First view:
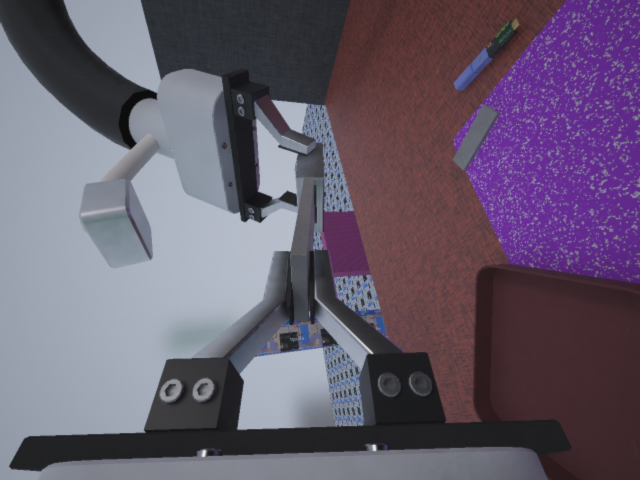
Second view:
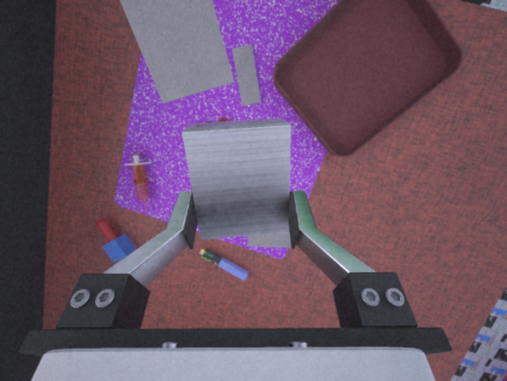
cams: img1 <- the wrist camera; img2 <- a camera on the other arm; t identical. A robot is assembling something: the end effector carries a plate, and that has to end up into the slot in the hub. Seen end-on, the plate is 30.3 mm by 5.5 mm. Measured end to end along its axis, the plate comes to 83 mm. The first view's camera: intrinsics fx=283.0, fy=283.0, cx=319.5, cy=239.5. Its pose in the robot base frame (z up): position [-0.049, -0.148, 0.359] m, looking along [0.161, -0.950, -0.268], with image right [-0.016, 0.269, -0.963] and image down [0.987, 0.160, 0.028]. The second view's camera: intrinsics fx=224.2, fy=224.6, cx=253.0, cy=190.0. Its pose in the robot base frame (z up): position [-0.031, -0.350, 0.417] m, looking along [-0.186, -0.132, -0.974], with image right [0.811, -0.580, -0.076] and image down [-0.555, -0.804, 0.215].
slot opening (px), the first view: (312, 205)
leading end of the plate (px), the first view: (309, 201)
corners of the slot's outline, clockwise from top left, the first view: (306, 185), (316, 185), (316, 223), (308, 223)
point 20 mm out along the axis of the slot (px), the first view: (311, 224)
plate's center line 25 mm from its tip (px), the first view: (307, 218)
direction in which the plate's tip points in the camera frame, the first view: [0.01, -0.50, 0.87]
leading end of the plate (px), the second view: (199, 92)
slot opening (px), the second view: (231, 123)
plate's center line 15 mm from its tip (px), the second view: (185, 51)
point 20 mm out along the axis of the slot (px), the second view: (227, 72)
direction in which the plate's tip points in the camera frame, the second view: [0.26, 0.86, 0.43]
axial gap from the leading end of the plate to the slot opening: 13.1 mm
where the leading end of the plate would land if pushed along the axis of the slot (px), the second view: (203, 125)
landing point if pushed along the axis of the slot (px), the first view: (309, 189)

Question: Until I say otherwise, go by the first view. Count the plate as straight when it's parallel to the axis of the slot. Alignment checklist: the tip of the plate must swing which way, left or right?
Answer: left

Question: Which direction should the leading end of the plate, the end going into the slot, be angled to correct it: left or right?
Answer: left

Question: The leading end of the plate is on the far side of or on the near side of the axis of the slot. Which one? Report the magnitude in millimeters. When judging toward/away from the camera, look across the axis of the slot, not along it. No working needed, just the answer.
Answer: 12.2 mm to the near side

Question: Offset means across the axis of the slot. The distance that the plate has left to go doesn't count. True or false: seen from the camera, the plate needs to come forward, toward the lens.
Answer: False

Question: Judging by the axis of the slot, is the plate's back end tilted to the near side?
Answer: yes

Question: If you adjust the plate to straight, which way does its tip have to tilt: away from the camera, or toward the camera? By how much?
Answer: Toward the camera, 12.2 degrees

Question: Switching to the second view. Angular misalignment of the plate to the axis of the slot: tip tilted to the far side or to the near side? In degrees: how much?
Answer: 0.6° to the far side

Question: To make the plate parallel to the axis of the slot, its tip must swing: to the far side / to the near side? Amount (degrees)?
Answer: 0.6° to the near side
